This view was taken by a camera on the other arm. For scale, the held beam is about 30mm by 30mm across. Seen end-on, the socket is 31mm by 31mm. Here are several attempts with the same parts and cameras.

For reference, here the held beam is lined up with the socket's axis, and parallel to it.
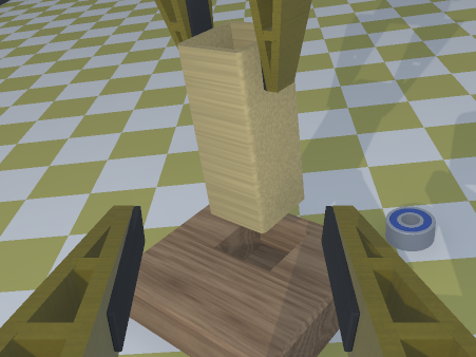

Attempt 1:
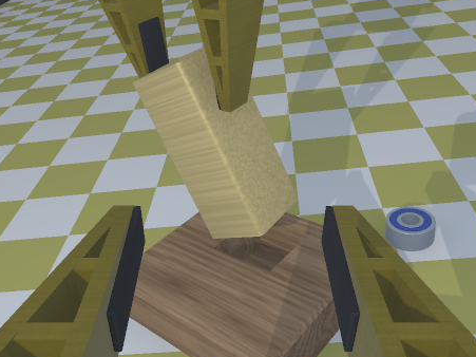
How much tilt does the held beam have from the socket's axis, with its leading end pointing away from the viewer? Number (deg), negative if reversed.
-13
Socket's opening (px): (262, 240)

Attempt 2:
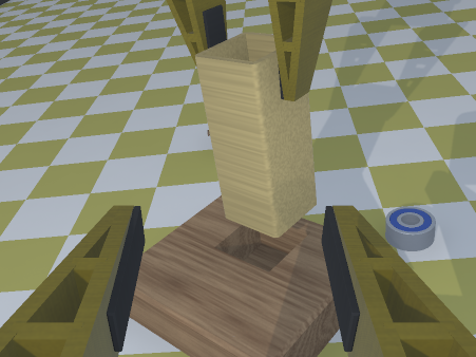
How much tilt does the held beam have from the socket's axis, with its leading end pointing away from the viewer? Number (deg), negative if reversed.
0
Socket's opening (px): (262, 240)

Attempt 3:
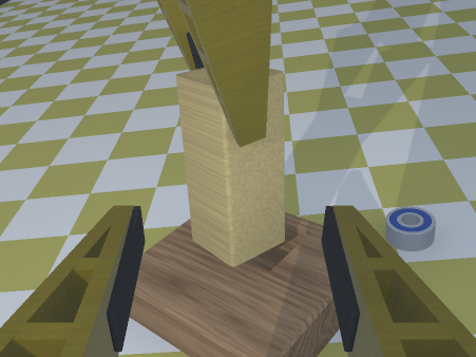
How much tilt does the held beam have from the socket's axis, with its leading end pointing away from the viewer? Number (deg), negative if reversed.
-5
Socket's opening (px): (262, 240)

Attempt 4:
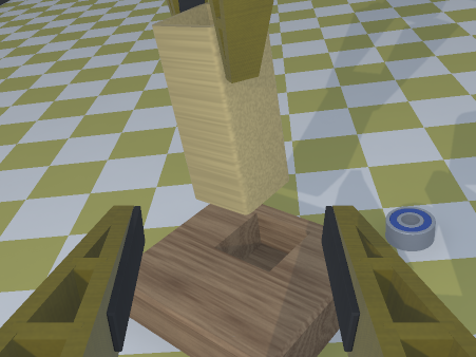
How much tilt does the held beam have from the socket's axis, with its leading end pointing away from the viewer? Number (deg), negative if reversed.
-1
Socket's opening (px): (262, 240)

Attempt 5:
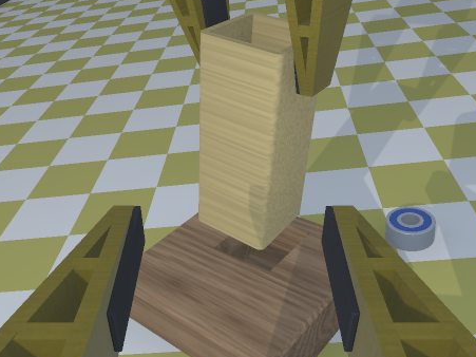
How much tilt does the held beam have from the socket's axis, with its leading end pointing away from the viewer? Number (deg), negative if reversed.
3
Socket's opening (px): (262, 240)

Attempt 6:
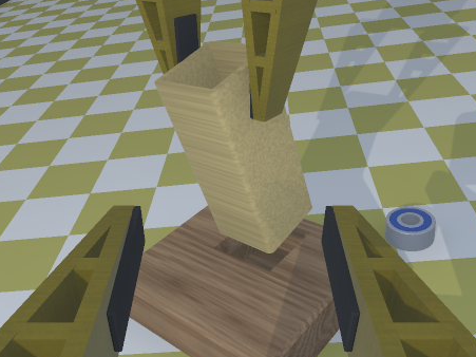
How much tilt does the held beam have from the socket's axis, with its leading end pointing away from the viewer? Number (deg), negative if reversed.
6
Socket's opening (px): (262, 240)

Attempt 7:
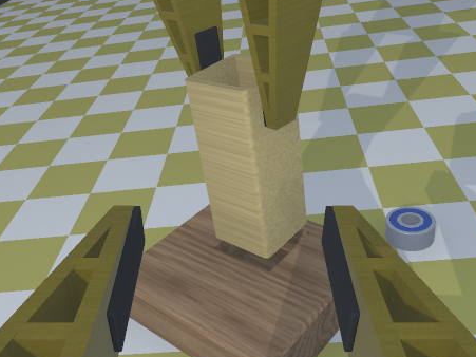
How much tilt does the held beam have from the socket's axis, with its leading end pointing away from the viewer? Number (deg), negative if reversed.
0
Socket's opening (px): (262, 240)
